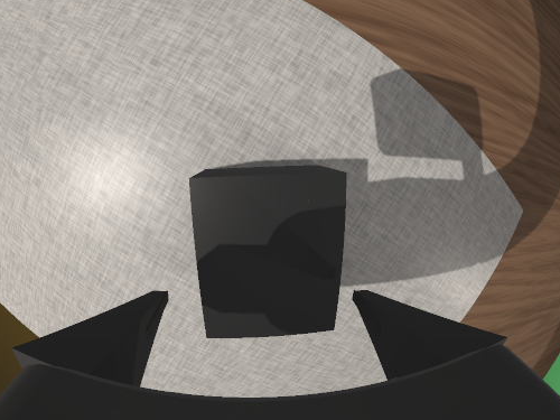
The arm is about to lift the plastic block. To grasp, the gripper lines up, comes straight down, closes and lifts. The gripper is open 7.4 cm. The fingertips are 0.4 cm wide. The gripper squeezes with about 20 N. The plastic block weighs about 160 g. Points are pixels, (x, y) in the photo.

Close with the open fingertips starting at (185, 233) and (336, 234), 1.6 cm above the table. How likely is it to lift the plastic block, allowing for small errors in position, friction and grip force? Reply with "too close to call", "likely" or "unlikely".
likely
